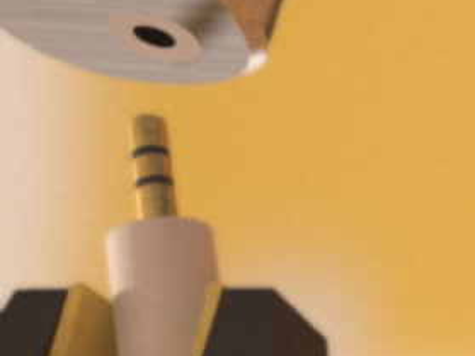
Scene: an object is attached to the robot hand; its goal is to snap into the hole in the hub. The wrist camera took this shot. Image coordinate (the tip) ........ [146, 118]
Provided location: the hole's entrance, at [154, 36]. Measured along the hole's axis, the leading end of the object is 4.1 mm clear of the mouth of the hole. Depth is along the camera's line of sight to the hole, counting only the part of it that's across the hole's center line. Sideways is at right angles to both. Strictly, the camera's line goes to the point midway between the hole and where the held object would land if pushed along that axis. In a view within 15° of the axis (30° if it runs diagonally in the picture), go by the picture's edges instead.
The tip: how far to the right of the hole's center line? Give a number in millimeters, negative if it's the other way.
1.8
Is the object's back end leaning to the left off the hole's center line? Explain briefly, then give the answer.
Tip at [146, 118]
20 mm back along its center line: [167, 291]
If it were straight, that would be at [84, 292]
The difference has a component of 77.4 px to the right
At about 11.72 px/mm, that's 77.4 / 11.72 = 6.6 mm
Its back end leans asin(6.6 / 20) = 19° that way, so its tip points to the left
=> no
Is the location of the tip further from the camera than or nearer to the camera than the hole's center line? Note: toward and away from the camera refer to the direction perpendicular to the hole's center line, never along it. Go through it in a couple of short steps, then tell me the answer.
Tip at [146, 118], hole at [154, 36]
Gap along the axis ≈ 4.1 mm
Pushed straight in, it lands at [158, 86]
Its miss has a component of 45.8 px further from the camera
Scale that way ≈ 4.54 px/mm
Offset = 45.8 / 4.54 = 10.1 mm
=> further
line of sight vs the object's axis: 59°
